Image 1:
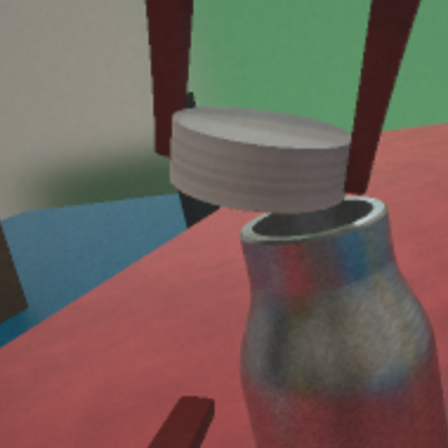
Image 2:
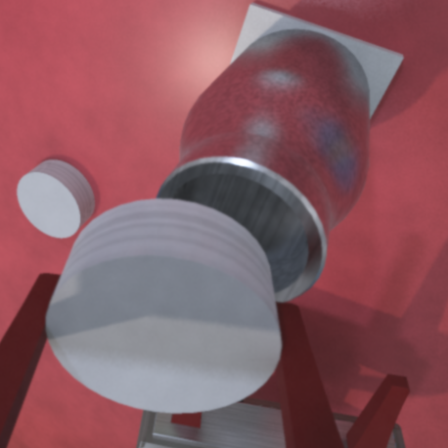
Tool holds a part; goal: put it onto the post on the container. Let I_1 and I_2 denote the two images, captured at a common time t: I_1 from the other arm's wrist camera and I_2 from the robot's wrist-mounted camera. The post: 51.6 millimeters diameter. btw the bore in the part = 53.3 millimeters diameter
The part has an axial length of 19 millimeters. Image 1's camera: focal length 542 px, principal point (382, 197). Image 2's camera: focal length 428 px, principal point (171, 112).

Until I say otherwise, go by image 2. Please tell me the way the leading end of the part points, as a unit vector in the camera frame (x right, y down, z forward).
[0.09, -0.44, 0.89]
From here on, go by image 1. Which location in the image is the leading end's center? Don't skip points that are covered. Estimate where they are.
(261, 183)
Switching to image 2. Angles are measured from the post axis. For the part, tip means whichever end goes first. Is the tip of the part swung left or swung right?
It's swung left.
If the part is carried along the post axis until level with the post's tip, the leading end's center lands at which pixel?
(188, 244)
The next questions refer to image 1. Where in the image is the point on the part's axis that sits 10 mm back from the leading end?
(264, 153)
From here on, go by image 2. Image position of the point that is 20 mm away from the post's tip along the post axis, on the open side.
(211, 286)
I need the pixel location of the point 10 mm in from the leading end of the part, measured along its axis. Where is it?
(165, 309)
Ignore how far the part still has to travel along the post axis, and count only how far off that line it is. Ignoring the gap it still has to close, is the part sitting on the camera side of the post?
No
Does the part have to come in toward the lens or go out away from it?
in
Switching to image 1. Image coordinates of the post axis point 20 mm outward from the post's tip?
(303, 159)
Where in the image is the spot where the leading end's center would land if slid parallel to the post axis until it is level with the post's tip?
(270, 227)
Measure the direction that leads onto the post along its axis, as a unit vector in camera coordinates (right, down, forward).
[0.15, 0.96, 0.24]
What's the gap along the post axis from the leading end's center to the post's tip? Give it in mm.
15 mm
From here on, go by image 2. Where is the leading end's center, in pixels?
(168, 279)
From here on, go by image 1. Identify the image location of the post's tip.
(313, 216)
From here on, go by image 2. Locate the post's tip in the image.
(232, 237)
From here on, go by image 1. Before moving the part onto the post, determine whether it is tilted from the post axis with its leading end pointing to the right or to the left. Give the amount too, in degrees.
17 degrees left
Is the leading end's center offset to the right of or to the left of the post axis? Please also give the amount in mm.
15 mm left
